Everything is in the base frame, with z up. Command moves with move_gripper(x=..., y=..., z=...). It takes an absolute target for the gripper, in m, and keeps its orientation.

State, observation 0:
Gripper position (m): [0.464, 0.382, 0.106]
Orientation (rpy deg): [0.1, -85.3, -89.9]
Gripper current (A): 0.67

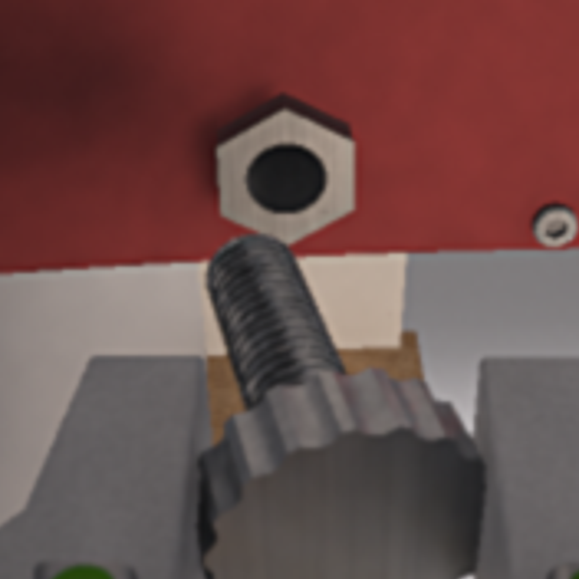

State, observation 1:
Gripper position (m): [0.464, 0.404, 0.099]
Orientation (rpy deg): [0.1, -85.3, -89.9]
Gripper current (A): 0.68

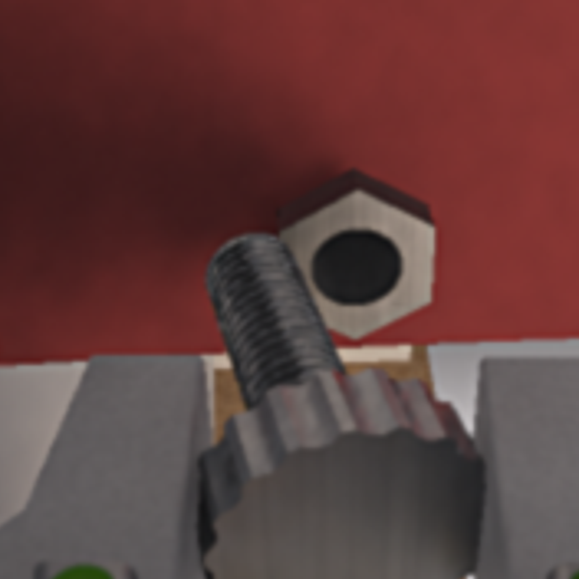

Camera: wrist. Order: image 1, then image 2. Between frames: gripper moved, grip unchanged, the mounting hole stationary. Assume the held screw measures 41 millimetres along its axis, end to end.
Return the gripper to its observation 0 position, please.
move_gripper(x=0.464, y=0.382, z=0.106)
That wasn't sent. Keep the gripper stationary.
move_gripper(x=0.464, y=0.404, z=0.099)
